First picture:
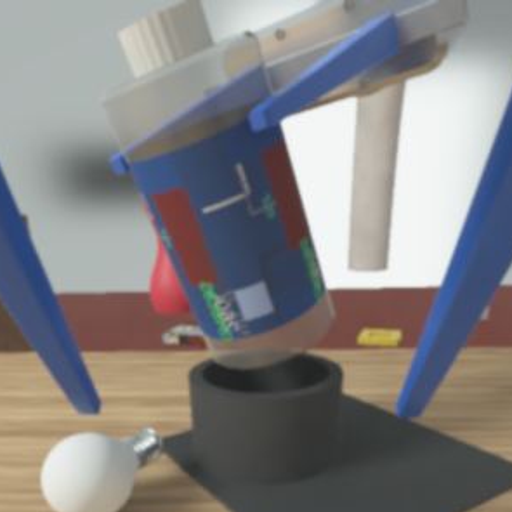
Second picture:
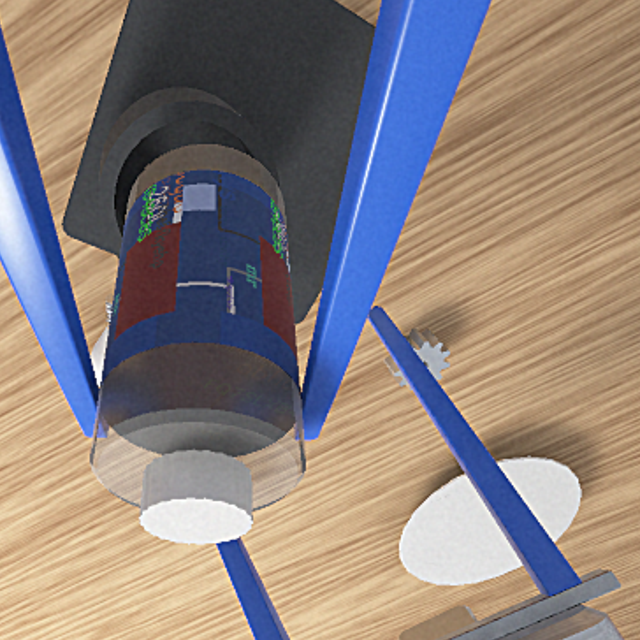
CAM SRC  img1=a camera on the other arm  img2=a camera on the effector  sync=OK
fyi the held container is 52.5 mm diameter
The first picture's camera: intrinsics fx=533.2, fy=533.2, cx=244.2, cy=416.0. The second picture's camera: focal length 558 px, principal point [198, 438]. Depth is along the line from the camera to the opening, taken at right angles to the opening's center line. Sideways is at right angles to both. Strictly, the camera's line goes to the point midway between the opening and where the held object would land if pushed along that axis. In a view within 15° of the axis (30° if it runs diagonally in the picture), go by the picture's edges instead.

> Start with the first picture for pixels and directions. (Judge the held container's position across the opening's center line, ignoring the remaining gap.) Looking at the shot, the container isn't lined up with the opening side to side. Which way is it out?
Right
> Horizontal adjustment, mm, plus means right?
-3.4 mm
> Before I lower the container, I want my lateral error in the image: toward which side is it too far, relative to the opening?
The right.
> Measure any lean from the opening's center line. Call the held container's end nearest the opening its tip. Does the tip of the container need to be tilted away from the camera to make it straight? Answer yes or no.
no
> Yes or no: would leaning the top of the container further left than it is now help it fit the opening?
no
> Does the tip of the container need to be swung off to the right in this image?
No.
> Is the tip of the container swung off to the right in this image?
Yes.
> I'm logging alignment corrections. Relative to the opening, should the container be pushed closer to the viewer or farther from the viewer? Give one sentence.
It should be pushed farther from the viewer.
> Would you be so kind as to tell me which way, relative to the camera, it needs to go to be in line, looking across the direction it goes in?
Away from the camera
